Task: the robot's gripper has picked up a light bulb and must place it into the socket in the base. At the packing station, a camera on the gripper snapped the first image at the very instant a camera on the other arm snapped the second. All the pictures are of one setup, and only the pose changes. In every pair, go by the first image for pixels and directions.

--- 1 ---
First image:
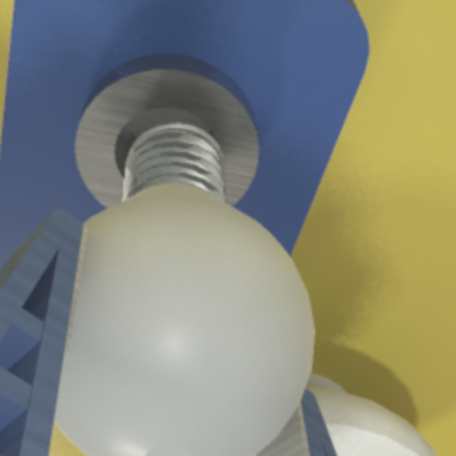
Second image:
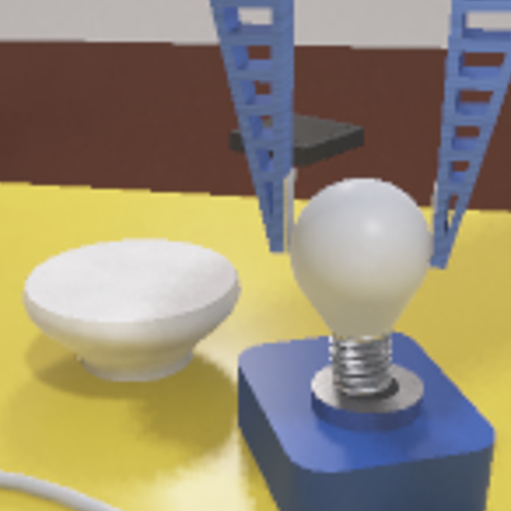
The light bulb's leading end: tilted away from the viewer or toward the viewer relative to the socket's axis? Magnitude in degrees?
5 degrees toward
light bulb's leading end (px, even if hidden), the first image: (175,161)
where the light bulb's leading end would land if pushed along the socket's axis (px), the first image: (175,159)

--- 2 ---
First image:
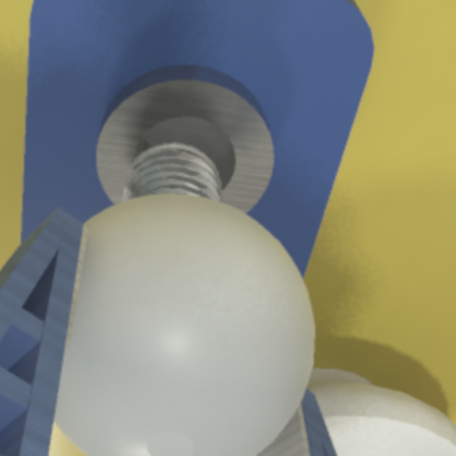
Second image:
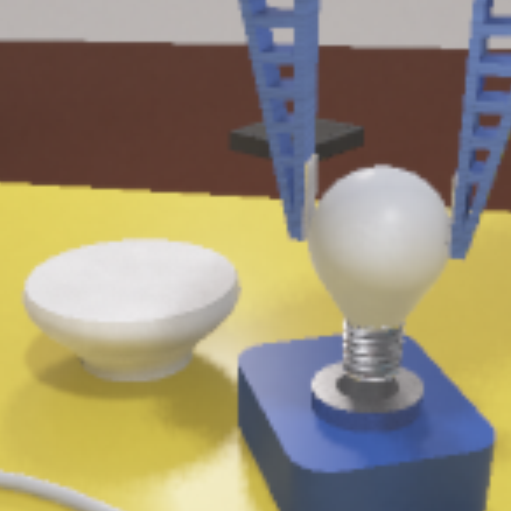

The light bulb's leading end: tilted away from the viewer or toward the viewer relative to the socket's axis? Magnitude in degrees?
0 degrees
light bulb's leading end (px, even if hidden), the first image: (173,183)
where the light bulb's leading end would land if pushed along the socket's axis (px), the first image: (173,172)

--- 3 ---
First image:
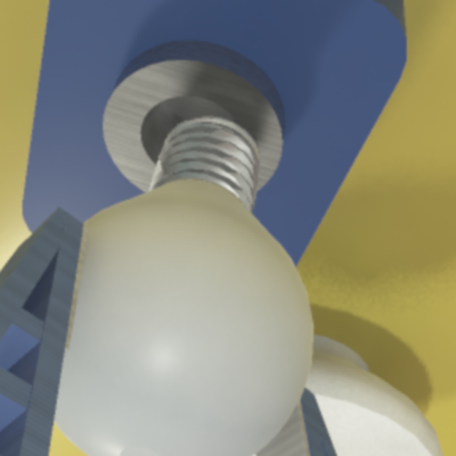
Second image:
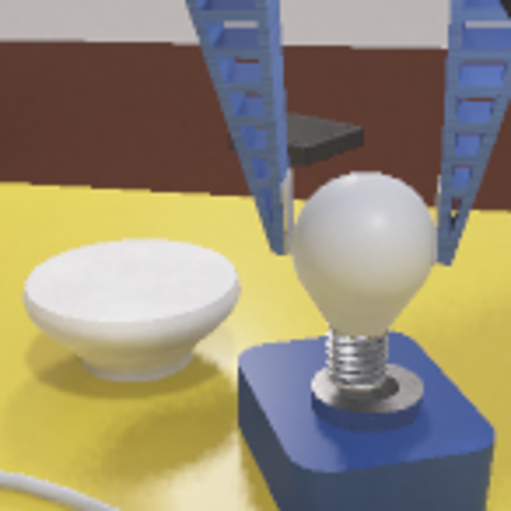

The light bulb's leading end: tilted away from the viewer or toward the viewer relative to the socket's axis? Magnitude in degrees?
0 degrees
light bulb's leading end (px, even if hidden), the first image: (211,155)
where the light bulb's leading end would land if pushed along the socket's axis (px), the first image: (214,141)

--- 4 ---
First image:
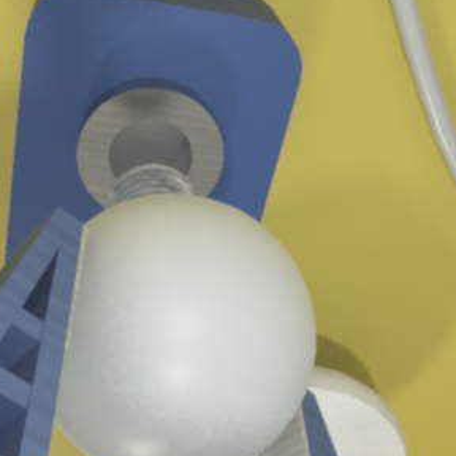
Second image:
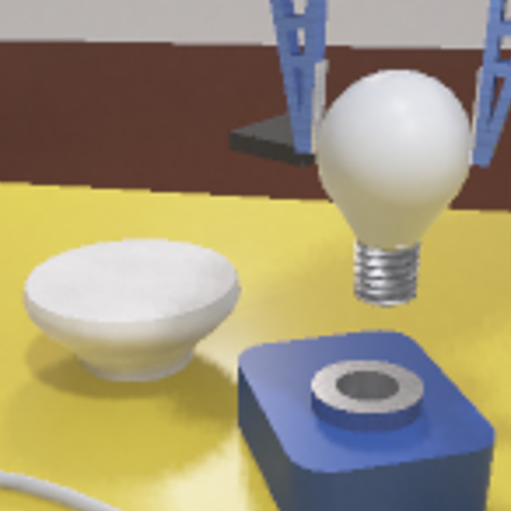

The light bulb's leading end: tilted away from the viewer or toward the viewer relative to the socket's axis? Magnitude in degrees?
2 degrees away
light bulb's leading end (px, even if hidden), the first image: (151,205)
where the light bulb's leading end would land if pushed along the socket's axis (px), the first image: (146,137)

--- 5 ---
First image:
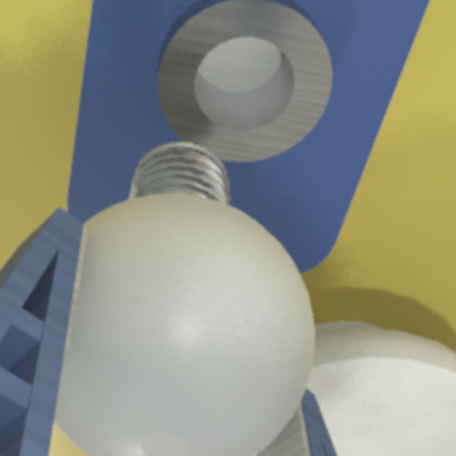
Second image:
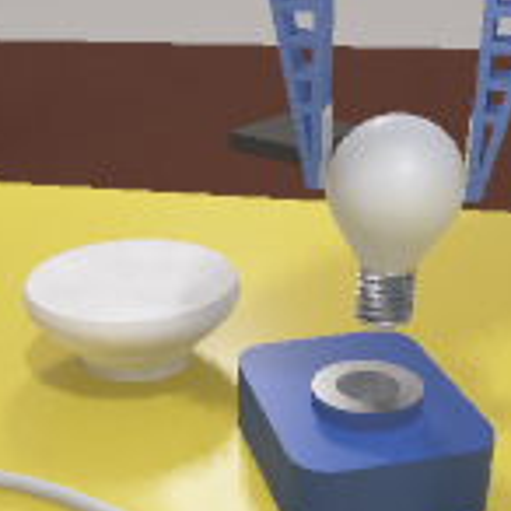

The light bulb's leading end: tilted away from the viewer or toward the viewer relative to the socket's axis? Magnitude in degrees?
0 degrees
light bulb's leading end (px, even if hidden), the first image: (180,181)
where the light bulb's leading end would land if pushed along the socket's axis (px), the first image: (180,143)
